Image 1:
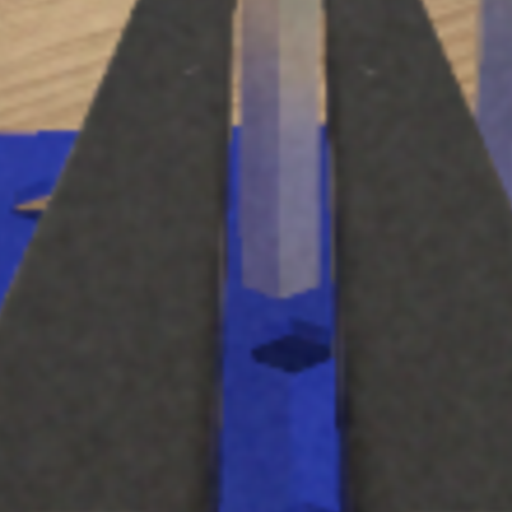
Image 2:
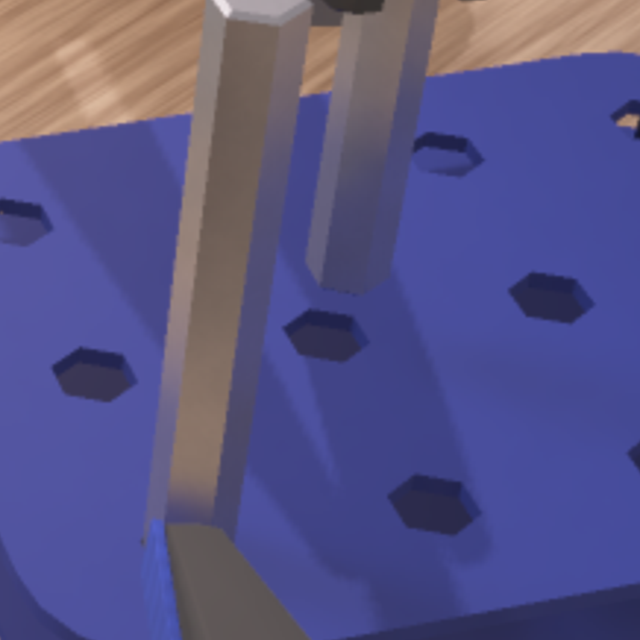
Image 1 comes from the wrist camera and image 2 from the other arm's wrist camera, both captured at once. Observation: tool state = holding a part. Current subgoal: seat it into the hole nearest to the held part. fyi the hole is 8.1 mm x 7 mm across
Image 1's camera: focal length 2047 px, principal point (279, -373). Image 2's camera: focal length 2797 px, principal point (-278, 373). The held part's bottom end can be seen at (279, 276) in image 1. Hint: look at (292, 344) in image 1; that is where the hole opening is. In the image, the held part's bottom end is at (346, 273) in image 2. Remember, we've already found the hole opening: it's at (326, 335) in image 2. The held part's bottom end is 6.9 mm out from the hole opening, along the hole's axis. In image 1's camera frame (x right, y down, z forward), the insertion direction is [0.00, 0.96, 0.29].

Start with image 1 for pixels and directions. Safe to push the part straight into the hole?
Not yet. Turn the part 3° counterclockwise, as seen from its back end. Shift the part 1 mm right. Then guide it straight in.
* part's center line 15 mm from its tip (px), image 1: (279, 121)
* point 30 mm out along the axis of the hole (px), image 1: (292, 34)
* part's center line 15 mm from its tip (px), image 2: (369, 137)
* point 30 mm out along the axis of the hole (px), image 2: (371, 62)
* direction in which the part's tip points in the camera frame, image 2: [0.01, 0.76, 0.65]
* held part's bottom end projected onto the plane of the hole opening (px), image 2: (336, 332)
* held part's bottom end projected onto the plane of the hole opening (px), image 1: (280, 345)
